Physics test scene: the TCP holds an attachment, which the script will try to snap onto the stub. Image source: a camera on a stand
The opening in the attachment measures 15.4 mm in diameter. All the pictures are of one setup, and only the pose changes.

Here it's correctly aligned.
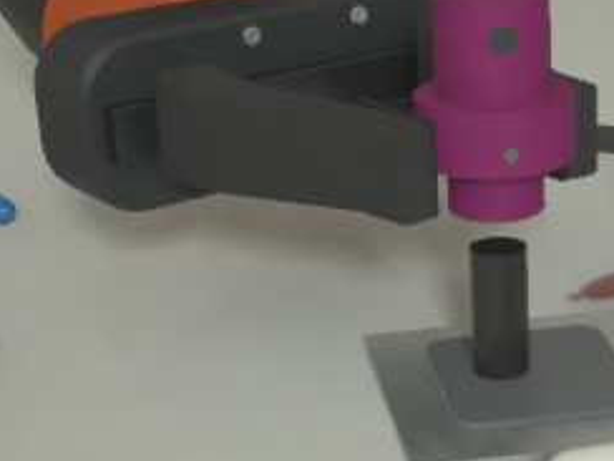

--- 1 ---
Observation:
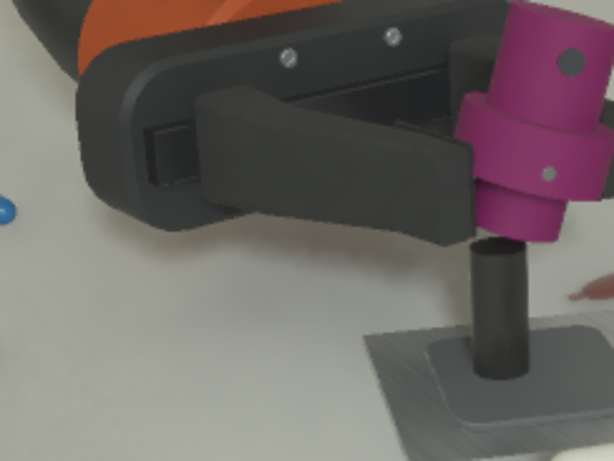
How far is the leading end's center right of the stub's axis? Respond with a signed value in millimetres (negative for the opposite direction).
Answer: +3.4
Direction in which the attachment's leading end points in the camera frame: [-0.24, 0.93, 0.27]

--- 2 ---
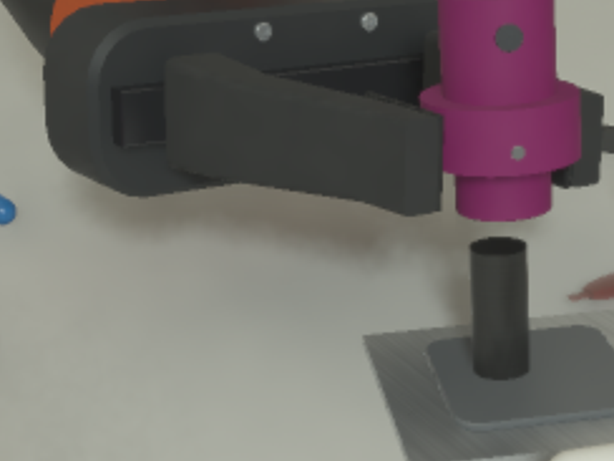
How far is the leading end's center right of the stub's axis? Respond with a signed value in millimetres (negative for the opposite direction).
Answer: +1.8
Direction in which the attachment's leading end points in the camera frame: [0.04, 0.94, 0.35]

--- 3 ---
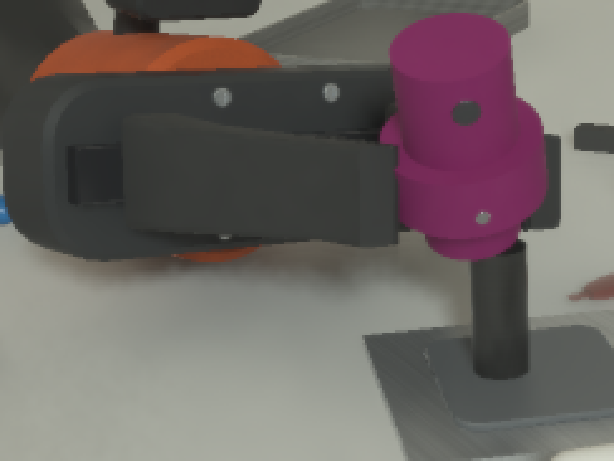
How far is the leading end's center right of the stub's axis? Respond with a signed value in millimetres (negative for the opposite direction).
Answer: -6.0
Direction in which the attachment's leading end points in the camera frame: [0.09, 0.73, 0.67]
